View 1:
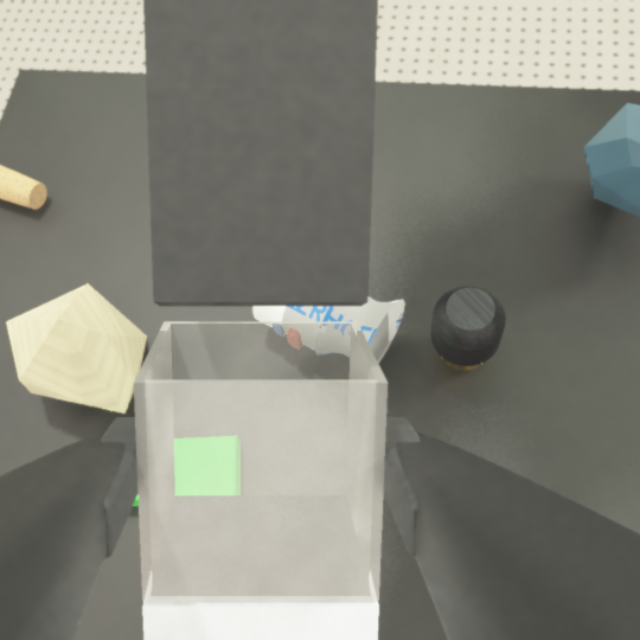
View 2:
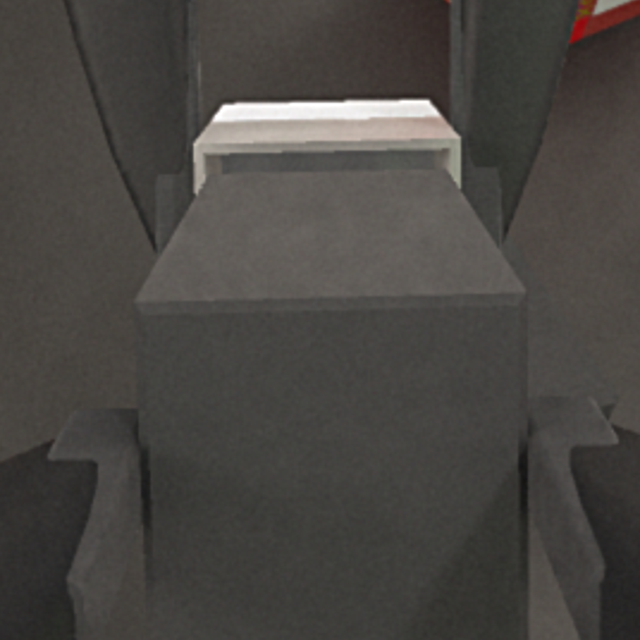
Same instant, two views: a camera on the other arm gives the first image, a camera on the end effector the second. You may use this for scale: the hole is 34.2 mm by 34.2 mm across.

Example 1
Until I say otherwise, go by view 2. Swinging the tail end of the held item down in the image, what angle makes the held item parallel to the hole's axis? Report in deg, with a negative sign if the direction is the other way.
0
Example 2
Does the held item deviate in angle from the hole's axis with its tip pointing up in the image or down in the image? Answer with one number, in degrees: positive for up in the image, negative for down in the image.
0
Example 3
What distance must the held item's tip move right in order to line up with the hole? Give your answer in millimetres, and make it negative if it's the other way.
0.0
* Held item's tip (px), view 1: [260, 286]
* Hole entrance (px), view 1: [260, 347]
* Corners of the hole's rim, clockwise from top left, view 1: [170, 323], [350, 323], [376, 379], [144, 379]
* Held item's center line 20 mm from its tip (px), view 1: [260, 163]
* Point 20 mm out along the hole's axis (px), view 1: [260, 229]
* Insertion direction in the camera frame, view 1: [0.00, 0.97, 0.24]
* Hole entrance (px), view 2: [330, 272]
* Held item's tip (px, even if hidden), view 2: [330, 286]
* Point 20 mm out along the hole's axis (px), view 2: [331, 301]
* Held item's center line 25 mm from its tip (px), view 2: [331, 327]
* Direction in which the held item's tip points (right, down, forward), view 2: [-0.03, -0.14, 0.99]
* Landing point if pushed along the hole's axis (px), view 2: [330, 272]
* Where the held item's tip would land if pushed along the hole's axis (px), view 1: [260, 347]
